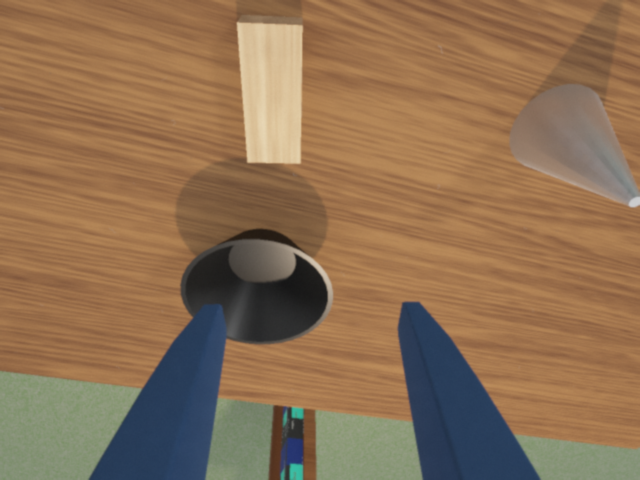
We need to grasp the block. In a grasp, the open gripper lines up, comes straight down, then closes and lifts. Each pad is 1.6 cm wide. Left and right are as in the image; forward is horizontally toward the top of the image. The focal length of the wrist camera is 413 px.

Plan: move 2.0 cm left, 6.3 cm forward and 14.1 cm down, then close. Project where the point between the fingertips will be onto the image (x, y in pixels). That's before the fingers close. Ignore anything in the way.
[269, 21]

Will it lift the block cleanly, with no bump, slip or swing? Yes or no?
Yes

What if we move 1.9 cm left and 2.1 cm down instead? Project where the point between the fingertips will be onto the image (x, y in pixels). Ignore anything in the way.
[262, 274]

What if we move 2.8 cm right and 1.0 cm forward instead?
[398, 295]
